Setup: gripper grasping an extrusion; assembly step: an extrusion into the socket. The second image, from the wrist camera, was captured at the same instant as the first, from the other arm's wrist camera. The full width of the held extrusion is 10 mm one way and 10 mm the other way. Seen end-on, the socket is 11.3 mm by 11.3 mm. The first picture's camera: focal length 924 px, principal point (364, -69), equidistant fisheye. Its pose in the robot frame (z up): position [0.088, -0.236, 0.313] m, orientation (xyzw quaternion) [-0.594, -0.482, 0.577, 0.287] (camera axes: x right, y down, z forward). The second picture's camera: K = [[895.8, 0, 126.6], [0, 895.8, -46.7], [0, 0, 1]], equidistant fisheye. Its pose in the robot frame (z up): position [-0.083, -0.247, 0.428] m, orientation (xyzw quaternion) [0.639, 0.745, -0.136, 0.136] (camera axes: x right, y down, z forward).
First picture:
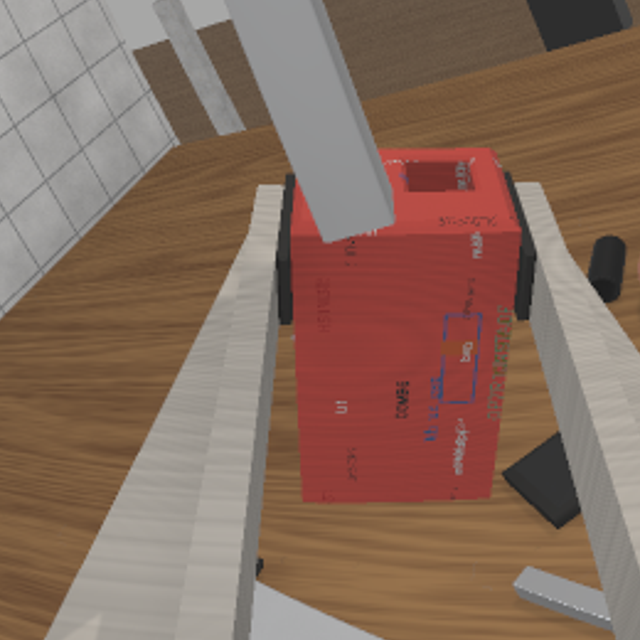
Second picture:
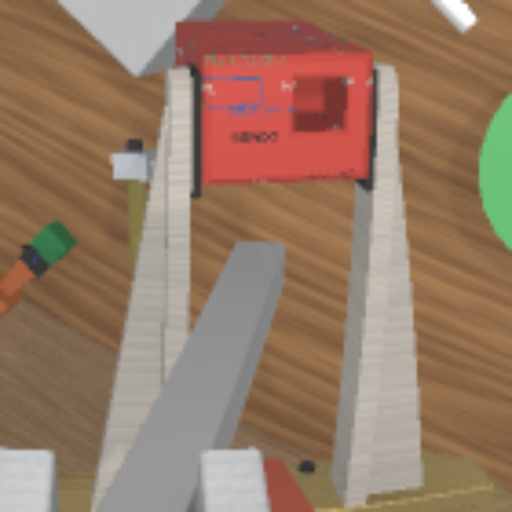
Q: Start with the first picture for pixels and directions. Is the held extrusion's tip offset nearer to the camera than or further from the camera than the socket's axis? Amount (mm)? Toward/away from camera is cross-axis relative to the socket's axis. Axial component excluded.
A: Nearer, 31 mm
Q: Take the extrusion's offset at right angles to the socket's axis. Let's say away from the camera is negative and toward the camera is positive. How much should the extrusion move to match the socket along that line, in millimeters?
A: -31 mm
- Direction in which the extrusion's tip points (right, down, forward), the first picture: [0.31, 0.92, 0.25]
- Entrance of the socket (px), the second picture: (321, 105)
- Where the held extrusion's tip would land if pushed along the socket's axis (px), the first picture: (358, 276)
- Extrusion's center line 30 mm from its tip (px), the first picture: (282, 20)
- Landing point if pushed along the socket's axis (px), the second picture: (250, 246)
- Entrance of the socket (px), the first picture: (439, 172)
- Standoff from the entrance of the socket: 11 mm
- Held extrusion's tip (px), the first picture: (358, 214)
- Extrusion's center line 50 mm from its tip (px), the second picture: (210, 385)
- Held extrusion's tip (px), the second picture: (259, 264)
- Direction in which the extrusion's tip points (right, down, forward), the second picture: [0.28, -0.04, 0.96]
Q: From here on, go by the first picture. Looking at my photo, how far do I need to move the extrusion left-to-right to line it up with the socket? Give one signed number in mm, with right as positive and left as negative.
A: +12 mm
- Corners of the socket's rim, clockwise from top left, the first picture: (404, 157), (468, 156), (476, 188), (408, 189)
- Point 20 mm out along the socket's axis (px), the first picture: (444, 65)
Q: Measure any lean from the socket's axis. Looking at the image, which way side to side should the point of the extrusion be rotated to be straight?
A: Left
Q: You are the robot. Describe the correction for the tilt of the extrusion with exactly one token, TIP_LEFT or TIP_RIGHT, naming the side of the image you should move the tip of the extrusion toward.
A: TIP_LEFT
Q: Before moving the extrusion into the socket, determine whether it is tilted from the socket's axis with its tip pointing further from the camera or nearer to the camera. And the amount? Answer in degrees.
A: Further, 2°
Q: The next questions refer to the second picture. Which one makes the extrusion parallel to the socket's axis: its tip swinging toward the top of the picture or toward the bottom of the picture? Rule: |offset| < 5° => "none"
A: none
